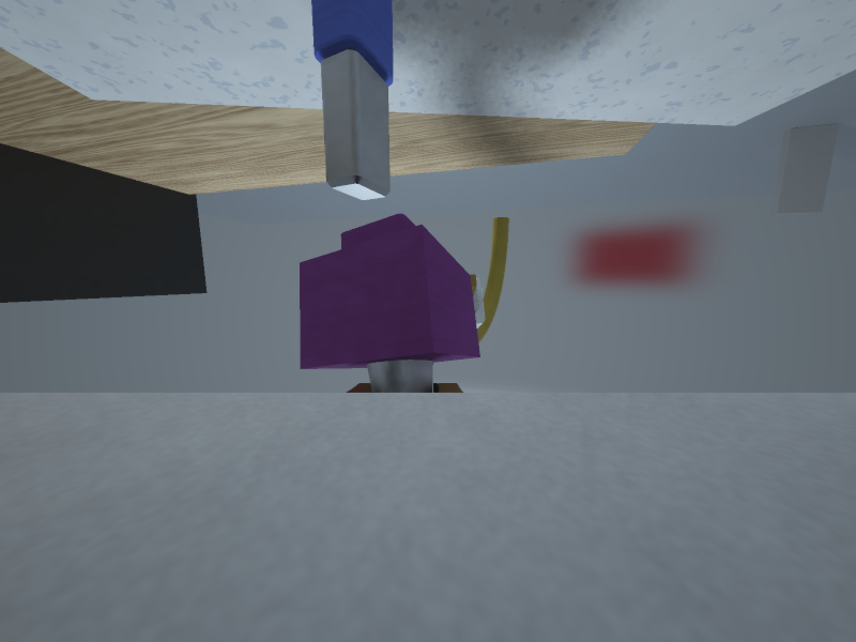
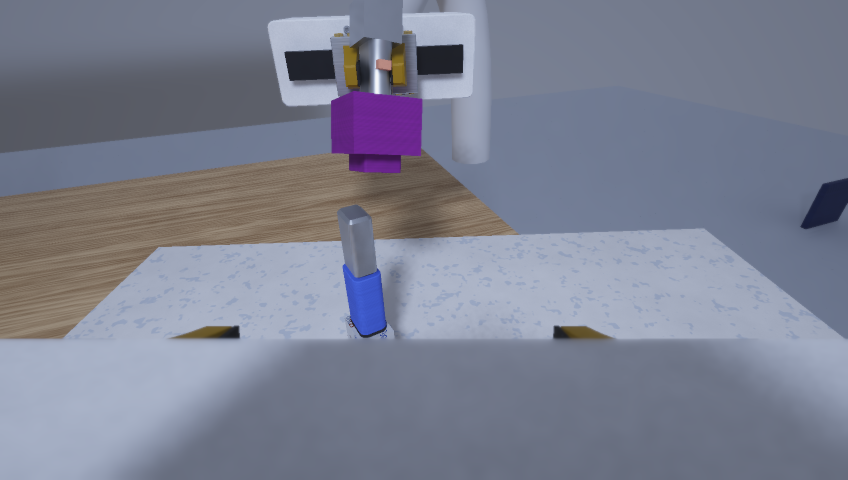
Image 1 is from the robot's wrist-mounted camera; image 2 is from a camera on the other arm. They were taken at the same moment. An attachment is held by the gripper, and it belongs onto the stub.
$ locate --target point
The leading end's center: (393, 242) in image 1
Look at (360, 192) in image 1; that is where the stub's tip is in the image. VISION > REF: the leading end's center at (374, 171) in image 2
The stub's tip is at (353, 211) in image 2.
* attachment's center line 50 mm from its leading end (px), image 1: (404, 392)
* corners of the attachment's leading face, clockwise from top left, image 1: (338, 233), (402, 211), (440, 249), (388, 263)
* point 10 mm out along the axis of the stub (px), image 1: (361, 220)
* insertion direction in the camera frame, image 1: [0.00, -0.99, -0.14]
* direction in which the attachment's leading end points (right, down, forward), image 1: [-0.09, -0.98, 0.19]
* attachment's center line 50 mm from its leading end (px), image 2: (374, 83)
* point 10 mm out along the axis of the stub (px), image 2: (351, 196)
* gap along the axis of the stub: 20 mm
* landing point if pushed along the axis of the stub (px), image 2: (377, 201)
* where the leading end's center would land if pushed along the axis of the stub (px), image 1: (392, 181)
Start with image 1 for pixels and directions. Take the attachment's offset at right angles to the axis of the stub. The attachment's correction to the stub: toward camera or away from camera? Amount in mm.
Away from camera, 15 mm.
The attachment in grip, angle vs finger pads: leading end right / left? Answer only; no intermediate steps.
left
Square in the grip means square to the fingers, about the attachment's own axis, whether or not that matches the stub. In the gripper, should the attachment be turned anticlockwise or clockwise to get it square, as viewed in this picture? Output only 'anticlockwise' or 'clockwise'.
clockwise
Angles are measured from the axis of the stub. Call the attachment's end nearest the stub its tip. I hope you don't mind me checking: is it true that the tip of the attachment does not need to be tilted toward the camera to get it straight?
No
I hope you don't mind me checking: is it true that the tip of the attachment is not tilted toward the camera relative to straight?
Yes
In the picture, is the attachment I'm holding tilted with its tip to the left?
Yes
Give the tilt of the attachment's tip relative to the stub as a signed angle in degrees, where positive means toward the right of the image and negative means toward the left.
-1.8°
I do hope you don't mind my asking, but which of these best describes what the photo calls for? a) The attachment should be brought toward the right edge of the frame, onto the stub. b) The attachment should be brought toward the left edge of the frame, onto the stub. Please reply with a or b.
b
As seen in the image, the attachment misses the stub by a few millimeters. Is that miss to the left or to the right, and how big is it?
To the right, 11 mm
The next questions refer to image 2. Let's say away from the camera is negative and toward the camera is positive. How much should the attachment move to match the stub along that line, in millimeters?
+11 mm
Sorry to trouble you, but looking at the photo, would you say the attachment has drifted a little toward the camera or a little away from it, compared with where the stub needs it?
away
